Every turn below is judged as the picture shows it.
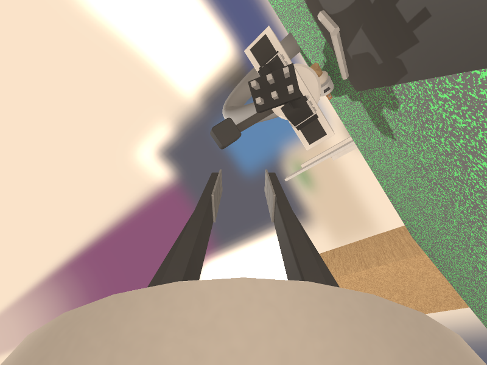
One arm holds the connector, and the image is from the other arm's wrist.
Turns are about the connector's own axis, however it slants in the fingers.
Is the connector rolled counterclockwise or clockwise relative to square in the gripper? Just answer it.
clockwise
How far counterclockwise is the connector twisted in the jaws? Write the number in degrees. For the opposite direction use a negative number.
-17.2
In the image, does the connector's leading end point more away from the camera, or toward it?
toward
